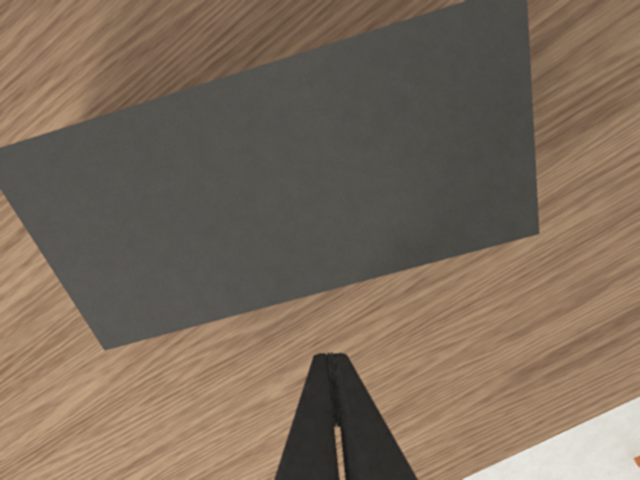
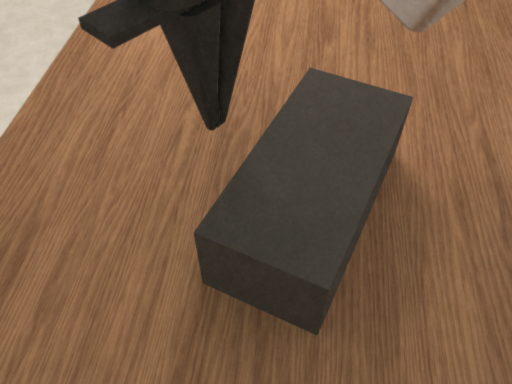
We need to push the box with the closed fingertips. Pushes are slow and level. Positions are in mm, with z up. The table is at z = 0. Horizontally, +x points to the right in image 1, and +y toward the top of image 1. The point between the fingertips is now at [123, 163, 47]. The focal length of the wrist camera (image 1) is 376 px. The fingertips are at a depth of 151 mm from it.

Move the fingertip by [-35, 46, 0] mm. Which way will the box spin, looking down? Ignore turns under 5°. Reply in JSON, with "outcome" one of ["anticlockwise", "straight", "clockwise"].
{"outcome": "clockwise"}

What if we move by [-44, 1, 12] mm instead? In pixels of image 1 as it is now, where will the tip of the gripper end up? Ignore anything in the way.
[212, 379]

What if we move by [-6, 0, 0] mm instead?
[314, 357]

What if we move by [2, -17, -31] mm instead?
[329, 342]
